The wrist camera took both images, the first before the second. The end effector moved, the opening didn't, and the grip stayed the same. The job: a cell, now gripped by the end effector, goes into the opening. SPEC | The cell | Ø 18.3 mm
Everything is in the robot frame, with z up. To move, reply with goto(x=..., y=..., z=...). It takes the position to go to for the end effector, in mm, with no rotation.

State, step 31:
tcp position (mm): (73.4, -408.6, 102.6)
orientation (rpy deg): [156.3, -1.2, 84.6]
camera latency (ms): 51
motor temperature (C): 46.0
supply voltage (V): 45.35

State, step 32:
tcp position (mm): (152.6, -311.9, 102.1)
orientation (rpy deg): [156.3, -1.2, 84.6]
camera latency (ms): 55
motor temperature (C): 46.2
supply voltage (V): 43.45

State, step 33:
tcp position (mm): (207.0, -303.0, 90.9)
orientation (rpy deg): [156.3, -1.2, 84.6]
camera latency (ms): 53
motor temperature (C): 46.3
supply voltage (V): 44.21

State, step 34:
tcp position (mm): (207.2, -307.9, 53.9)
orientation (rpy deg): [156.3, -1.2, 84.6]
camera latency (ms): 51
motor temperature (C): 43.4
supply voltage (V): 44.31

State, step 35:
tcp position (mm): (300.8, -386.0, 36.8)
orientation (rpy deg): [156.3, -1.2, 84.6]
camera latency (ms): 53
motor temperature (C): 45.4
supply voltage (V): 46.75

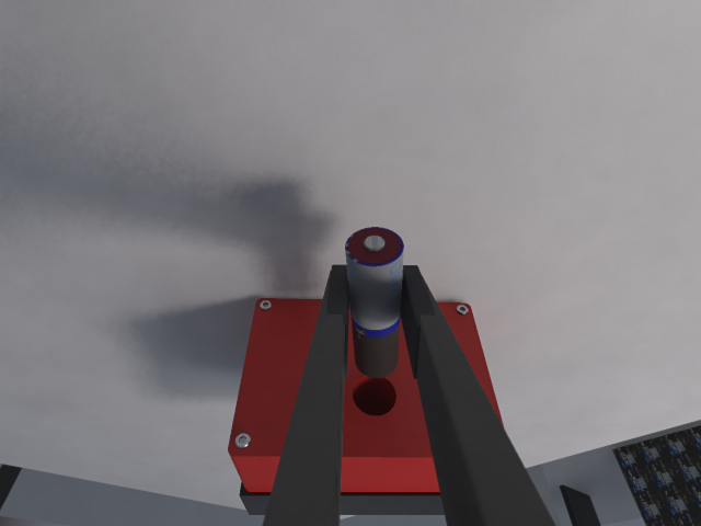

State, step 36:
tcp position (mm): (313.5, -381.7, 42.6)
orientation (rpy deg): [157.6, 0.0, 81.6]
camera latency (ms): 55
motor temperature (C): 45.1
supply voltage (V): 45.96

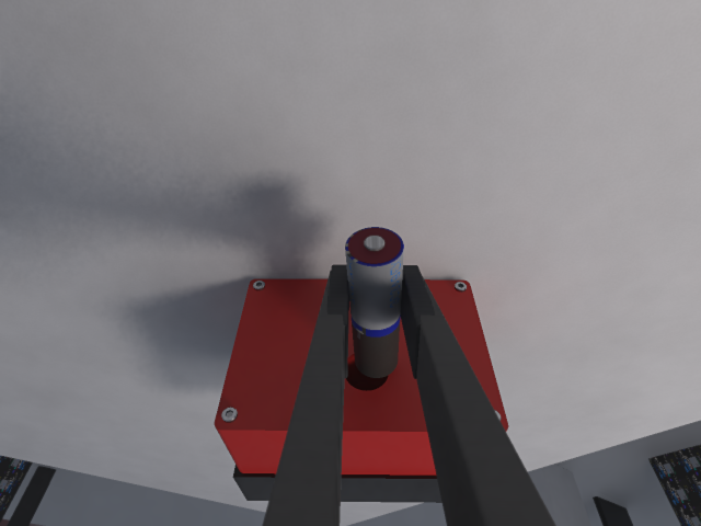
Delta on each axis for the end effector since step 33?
(106.5, -78.7, -48.3)

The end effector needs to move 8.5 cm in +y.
goto(x=313.5, y=-296.7, z=42.6)
